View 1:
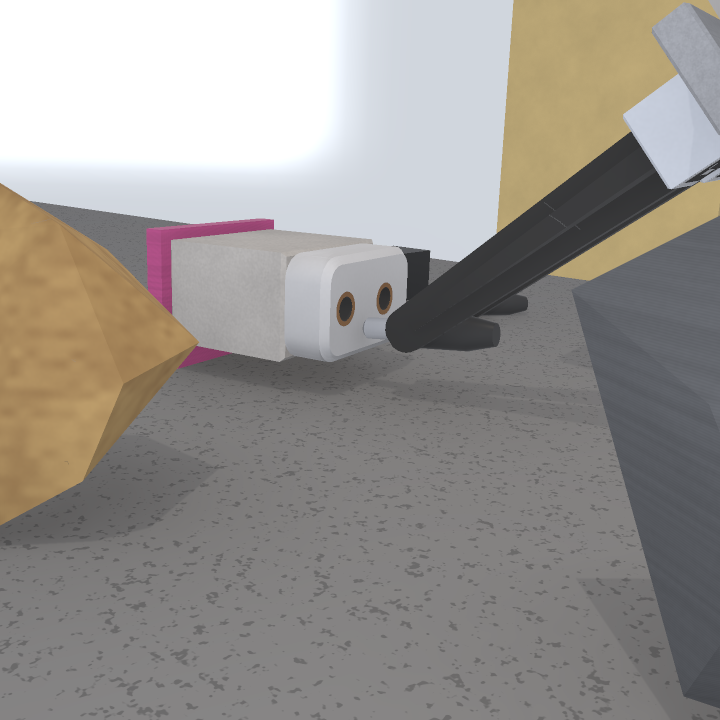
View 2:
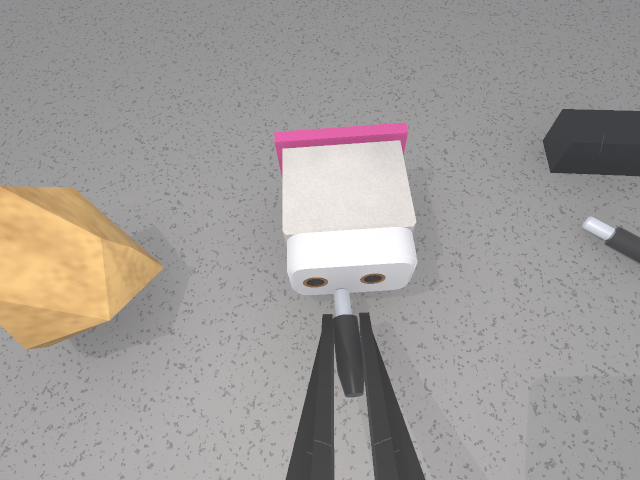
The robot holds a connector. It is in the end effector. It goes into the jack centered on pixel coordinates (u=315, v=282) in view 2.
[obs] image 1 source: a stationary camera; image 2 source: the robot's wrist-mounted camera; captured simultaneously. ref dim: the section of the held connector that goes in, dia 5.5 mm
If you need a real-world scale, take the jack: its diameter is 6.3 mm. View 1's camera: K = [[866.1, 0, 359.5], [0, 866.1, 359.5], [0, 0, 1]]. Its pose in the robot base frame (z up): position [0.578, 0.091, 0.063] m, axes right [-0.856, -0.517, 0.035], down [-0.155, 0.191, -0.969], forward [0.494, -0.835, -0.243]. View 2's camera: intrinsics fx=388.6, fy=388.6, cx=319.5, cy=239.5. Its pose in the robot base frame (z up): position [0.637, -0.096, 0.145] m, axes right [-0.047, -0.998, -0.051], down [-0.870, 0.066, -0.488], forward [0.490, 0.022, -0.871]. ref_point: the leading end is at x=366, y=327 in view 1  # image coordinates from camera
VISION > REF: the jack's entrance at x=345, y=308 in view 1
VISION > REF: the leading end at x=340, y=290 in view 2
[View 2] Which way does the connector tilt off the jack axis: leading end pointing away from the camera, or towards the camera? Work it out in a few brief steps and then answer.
If it were straight, the connector would be seen about 68° from end-on
It's seen about 64° from end-on
Its rear end leans 68 - 64 = 4° towards the camera, so its leading end points away from the camera
Answer: Away
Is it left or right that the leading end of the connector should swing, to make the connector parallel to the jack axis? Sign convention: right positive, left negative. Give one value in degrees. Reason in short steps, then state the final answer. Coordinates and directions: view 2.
Leading end at x=340, y=290
30 mm back along its center line: x=351, y=376
If it were straight, that would be at x=347, y=378
The difference has a component of 3.9 px right
At about 3.19 px/mm, that's 3.9 / 3.19 = 1.2 mm
Its rear end leans asin(1.2 / 30) = 2° that way, so its leading end points left
Answer: 2
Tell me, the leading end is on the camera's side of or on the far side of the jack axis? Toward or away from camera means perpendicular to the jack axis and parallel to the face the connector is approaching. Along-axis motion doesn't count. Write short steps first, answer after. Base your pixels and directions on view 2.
View 2: leading end at x=340, y=290, jack at x=315, y=282
View 1: leading end at x=366, y=327, jack at x=345, y=308
Let g be the gap along the axis, d the offset away from view 2's camera, and s the offset to the right in view 2
s ≈ 8.7 mm
In view 2 it looks 3.2 mm out along the axis: 0.92 g + 0.39 d - 0.01 s = 3.2
In view 1 it looks 4.0 mm across the axis (down is positive): 0.98 d - 0.21 s = 4.0
Solving: g = 1.1 mm, d = 5.9 mm
Answer: Far side
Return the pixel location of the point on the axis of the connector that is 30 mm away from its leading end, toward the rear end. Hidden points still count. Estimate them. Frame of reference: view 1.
x=475, y=333
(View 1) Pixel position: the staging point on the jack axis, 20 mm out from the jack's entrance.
x=416, y=319
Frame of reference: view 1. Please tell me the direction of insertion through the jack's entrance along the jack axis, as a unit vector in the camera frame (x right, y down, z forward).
[-0.86, -0.16, 0.49]
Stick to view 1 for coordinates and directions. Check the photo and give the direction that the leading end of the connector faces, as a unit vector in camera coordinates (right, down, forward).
[-0.88, -0.07, 0.48]
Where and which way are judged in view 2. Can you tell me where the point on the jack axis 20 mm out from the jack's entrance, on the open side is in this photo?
x=318, y=340
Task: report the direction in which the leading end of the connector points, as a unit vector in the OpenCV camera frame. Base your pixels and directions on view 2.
[-0.08, -0.82, 0.56]
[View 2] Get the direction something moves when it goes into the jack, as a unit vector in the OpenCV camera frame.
[-0.05, -0.87, 0.49]
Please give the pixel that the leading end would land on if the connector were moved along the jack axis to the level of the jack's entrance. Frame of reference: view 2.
x=340, y=287
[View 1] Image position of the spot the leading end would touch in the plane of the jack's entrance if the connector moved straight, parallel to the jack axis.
x=362, y=327
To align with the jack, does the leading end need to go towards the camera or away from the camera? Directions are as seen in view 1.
Towards
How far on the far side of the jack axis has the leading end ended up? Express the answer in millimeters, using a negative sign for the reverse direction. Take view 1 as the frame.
9.8
